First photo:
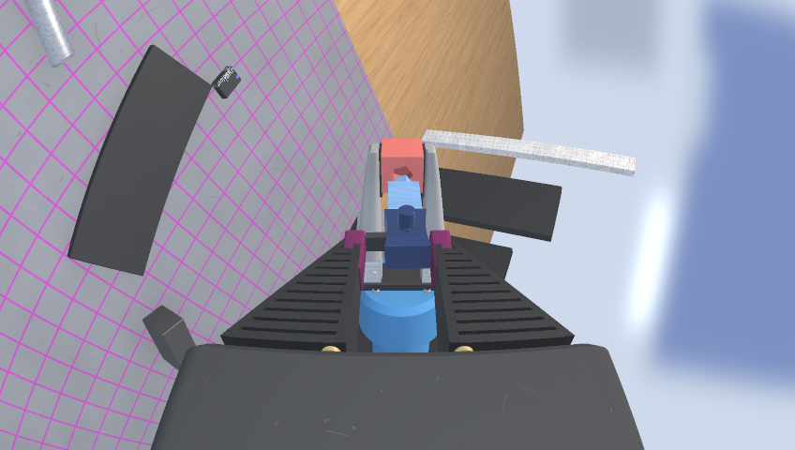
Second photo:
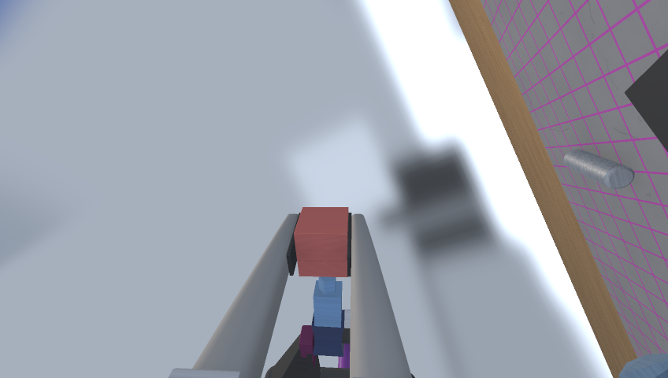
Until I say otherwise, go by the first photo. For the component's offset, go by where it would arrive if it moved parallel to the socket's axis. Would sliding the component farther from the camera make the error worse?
No
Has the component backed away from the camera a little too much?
No
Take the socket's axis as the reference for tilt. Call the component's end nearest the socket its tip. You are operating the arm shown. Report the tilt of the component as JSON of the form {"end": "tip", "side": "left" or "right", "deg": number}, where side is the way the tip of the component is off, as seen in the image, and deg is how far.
{"end": "tip", "side": "left", "deg": 1.5}
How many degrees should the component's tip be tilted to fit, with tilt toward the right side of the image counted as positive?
1.5°
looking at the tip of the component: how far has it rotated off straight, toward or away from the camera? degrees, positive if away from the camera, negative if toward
-3.5°
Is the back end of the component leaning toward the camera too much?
No
